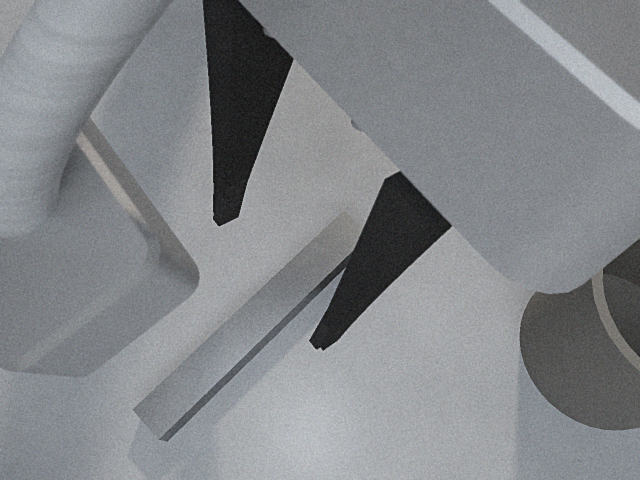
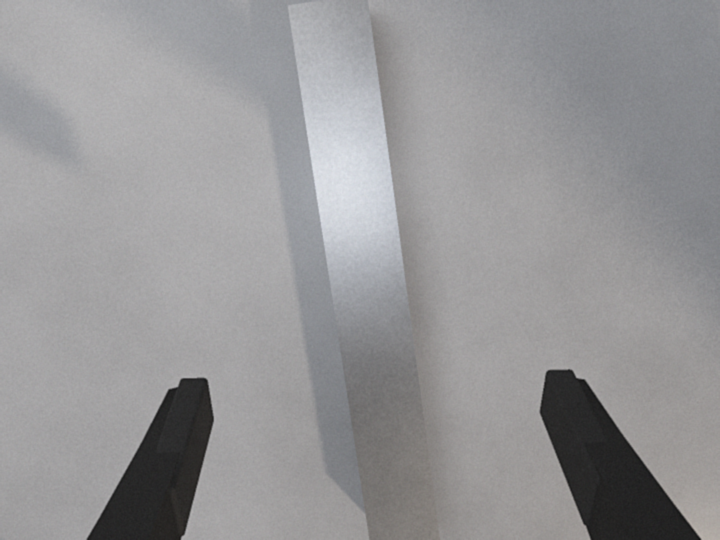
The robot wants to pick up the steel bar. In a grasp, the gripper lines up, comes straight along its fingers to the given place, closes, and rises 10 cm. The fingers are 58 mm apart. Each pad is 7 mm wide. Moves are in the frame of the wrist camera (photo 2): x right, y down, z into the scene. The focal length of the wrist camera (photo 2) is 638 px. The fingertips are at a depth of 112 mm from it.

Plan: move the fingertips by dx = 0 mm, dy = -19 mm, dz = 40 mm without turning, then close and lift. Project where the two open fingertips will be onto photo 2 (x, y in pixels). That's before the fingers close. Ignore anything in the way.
(250, 286) and (493, 281)

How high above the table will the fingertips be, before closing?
6 mm

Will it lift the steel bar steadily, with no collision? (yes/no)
yes
